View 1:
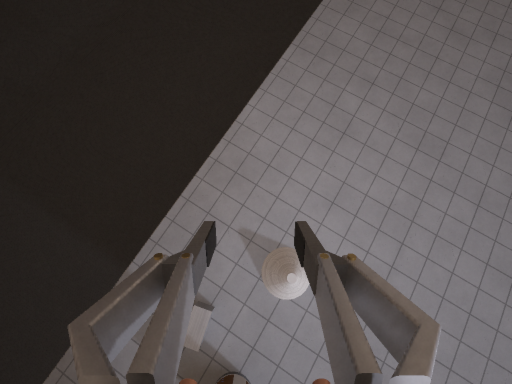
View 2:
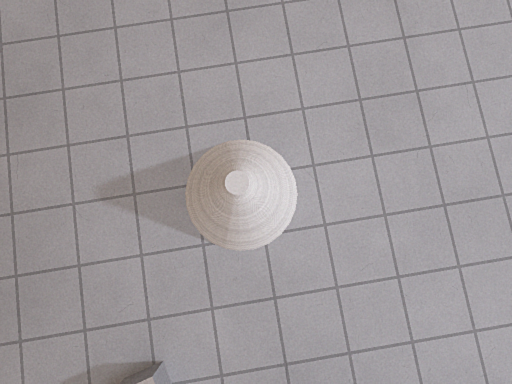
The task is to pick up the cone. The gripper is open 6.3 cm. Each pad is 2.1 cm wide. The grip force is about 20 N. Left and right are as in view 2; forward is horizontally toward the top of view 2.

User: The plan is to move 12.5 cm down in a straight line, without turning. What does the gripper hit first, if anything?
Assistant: Nothing
